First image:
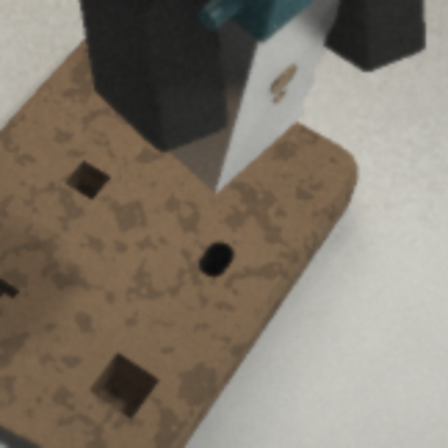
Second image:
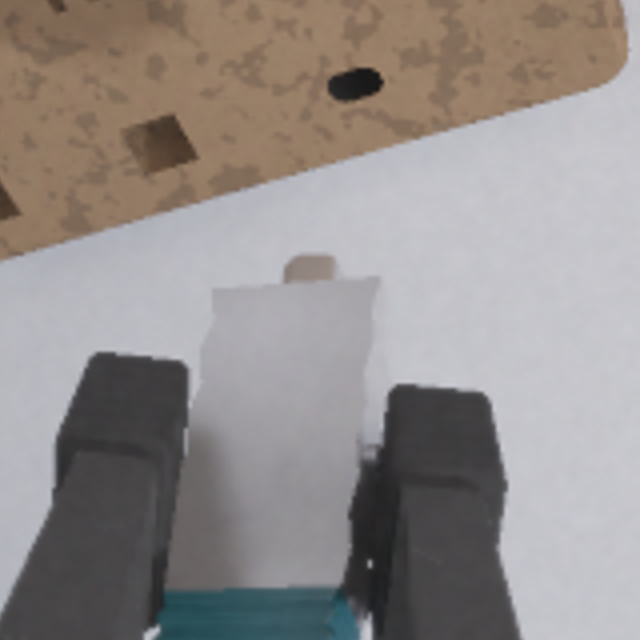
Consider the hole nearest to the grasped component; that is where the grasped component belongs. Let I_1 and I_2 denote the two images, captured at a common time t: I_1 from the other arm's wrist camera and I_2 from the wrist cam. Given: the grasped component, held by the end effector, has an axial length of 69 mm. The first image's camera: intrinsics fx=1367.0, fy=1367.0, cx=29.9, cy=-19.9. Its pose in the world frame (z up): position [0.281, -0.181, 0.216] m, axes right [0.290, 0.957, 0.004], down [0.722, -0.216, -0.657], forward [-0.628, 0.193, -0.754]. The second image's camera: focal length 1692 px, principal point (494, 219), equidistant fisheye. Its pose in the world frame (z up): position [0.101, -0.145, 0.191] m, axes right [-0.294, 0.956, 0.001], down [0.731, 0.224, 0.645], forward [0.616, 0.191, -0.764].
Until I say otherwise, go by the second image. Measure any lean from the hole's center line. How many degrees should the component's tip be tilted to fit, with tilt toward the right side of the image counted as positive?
-1.5°
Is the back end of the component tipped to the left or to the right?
left
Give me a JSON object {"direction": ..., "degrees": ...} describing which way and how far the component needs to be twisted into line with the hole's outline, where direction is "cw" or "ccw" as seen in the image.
{"direction": "ccw", "degrees": 10.7}
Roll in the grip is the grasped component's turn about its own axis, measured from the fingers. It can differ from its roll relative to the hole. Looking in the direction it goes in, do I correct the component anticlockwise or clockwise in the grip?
clockwise
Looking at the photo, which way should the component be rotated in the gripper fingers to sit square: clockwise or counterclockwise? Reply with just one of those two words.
clockwise
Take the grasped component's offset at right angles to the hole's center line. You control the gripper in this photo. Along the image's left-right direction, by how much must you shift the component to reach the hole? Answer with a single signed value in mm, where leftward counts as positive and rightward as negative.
-2 mm
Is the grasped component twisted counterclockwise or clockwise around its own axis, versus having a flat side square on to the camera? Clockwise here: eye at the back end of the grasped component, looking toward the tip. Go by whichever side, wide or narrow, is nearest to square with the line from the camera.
counterclockwise
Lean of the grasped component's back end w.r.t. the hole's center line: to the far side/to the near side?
far side
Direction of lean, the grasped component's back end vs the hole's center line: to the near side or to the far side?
far side
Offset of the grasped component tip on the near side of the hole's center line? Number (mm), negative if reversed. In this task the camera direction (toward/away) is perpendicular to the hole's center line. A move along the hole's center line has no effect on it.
-1
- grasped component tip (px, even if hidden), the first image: (228, 156)
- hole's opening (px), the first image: (216, 259)
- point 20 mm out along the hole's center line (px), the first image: (233, 177)
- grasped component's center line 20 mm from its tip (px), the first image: (254, 67)
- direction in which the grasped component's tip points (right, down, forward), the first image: [-0.02, 0.58, 0.81]
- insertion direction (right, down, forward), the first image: [0.00, 0.66, 0.75]
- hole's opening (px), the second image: (355, 85)
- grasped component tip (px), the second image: (313, 264)
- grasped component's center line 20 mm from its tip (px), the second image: (286, 444)
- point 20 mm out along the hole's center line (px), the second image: (341, 212)
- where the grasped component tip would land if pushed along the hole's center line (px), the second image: (335, 87)
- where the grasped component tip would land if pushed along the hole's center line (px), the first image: (205, 268)
